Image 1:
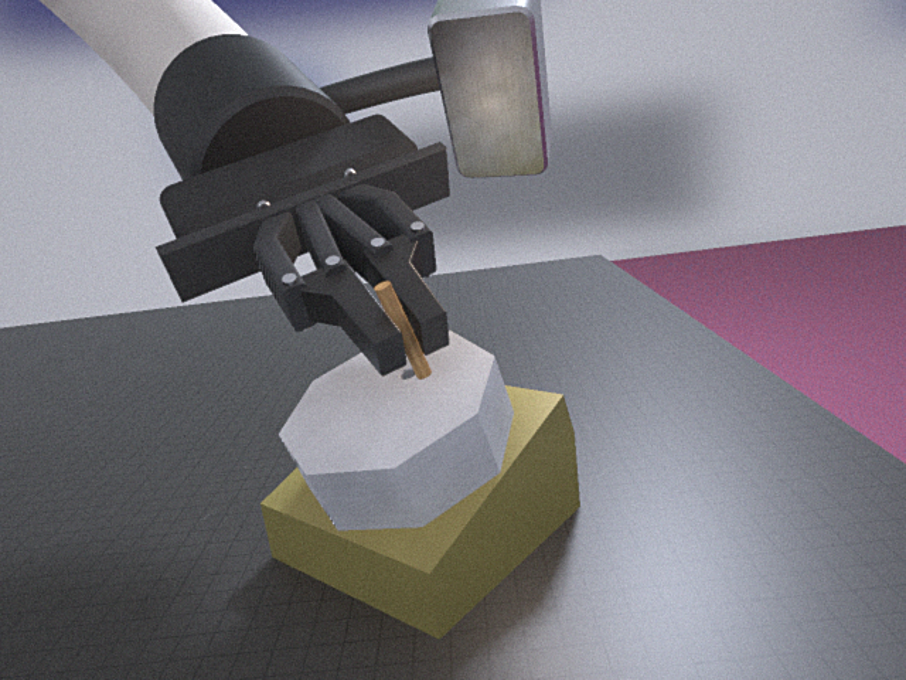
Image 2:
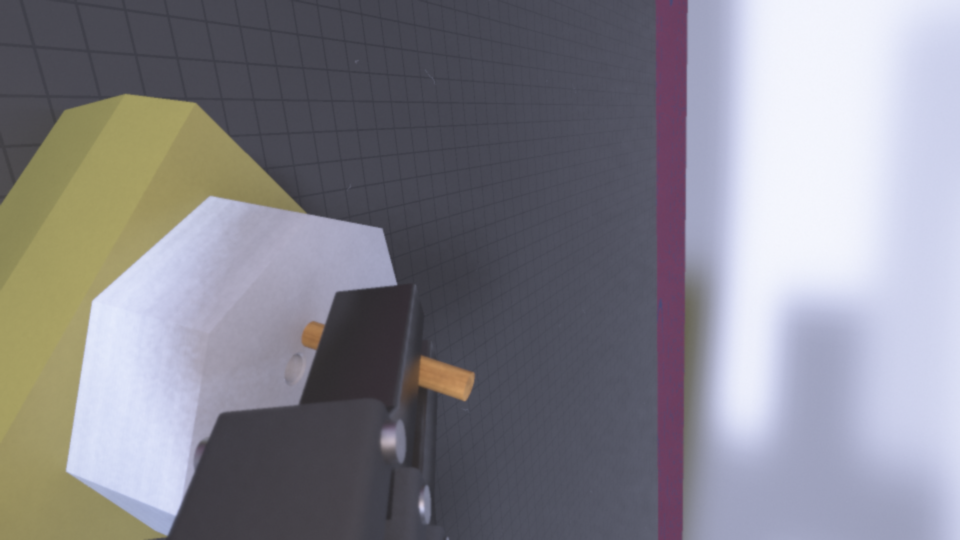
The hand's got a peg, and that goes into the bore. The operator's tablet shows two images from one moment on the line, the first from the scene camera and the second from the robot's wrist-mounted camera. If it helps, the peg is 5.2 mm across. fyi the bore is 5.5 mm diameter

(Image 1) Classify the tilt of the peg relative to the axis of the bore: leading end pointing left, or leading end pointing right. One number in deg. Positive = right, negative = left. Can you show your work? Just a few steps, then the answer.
Leading end at (424,374)
30 mm back along its center line: (386,295)
If it were straight, that would be at (391,294)
The difference has a component of 4.5 px left
At about 3.35 px/mm, that's 4.5 / 3.35 = 1.3 mm
Its tail end leans asin(1.3 / 30) = 2° that way, so its leading end points right
=> 2

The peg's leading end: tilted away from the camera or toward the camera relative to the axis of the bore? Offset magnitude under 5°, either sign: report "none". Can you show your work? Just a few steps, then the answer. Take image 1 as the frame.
If it were straight, the peg would be seen about 59° from end-on
It's seen about 61° from end-on
Its tail end leans 61 - 59 = 2° away from the camera, so its leading end points toward the camera
=> none

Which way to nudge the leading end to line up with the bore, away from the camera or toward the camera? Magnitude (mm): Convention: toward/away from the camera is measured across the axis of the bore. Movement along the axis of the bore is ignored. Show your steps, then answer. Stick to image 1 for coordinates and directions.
Image 1: leading end at (424,374), bore at (408,373)
Image 2: leading end at (310,333), bore at (295,369)
Let g be the gap along the axis, d the offset away from image 1's camera, and s the offset to the right in image 1
s ≈ 4.7 mm
In image 1 it looks -2.4 mm out along the axis: 0.86 g + 0.5 d - 0.01 s = -2.4
In image 2 it looks 0.3 mm out along the axis: 0.85 g - 0.36 d - 0.39 s = 0.3
Solving: g = 0.3 mm, d = -5.2 mm
=> away, 5.2 mm

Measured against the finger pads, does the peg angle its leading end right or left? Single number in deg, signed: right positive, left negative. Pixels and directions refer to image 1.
7

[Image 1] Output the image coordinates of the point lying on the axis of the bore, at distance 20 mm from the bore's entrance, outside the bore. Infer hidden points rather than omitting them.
(386,322)

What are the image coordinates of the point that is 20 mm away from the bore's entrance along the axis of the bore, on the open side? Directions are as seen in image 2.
(390,395)

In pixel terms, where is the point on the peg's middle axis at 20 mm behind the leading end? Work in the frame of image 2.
(401,364)

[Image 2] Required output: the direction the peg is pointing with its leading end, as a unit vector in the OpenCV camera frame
[-0.93, -0.24, 0.28]

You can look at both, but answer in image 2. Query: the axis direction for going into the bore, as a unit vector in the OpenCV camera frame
[-0.94, -0.19, 0.27]

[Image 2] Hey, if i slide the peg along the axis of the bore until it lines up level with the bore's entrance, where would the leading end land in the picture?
(308,333)

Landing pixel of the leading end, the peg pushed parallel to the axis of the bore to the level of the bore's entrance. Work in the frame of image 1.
(424,375)

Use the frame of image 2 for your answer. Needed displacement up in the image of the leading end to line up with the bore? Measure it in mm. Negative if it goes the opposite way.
-7.0

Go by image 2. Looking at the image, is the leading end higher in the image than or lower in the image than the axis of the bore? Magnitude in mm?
higher, 7.0 mm
